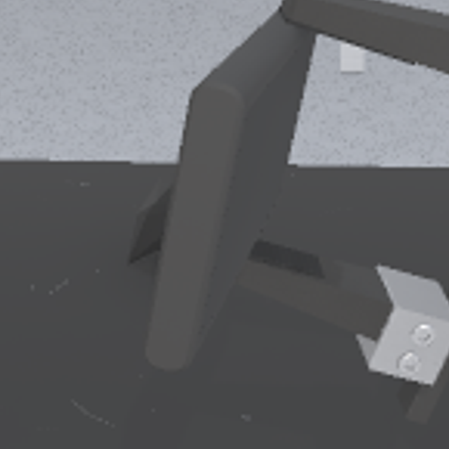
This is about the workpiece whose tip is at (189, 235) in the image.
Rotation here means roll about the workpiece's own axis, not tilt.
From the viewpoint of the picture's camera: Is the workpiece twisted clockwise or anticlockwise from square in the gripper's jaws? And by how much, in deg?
9° anticlockwise

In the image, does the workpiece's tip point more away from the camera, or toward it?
toward

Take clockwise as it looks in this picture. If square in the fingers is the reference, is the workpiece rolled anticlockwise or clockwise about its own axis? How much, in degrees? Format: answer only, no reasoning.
9° anticlockwise

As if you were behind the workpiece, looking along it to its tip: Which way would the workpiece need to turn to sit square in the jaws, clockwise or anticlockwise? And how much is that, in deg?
9° anticlockwise

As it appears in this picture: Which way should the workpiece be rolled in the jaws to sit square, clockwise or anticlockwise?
clockwise
